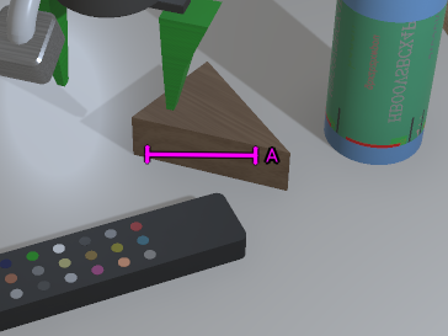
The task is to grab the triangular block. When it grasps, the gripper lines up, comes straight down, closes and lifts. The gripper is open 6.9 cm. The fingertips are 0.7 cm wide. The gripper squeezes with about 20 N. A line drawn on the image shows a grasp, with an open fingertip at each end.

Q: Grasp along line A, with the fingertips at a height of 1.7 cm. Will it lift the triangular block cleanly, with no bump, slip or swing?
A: No
